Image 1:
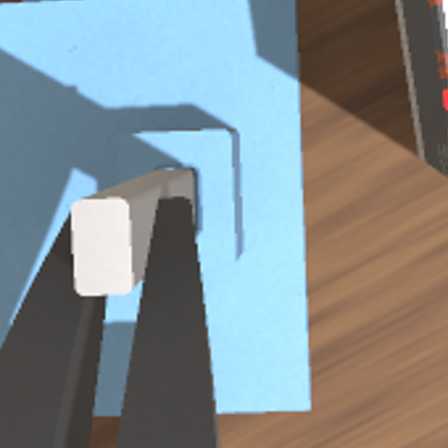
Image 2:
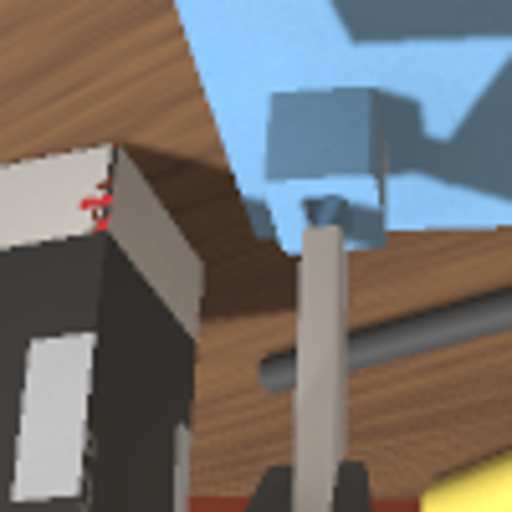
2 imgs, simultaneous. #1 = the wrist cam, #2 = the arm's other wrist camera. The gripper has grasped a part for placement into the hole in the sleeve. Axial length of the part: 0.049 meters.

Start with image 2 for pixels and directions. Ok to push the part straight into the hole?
Yes. It's lined up and straight, so guide it straight in.
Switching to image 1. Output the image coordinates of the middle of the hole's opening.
[177, 201]
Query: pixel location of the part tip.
[173, 202]
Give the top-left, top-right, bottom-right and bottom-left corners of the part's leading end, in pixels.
[151, 169], [192, 168], [195, 235], [154, 237]
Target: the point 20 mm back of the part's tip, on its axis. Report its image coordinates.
[150, 217]
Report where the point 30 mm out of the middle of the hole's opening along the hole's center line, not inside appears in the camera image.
[141, 223]
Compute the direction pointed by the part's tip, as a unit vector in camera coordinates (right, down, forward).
[-0.02, -0.15, 0.99]
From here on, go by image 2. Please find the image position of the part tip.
[325, 243]
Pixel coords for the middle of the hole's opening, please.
[326, 216]
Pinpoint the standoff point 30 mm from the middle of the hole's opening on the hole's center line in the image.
[319, 449]
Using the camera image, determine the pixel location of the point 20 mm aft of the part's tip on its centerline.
[320, 398]
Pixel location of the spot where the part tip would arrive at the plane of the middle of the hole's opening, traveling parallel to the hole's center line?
[326, 216]
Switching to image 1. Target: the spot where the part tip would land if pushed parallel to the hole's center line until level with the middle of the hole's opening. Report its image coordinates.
[177, 200]
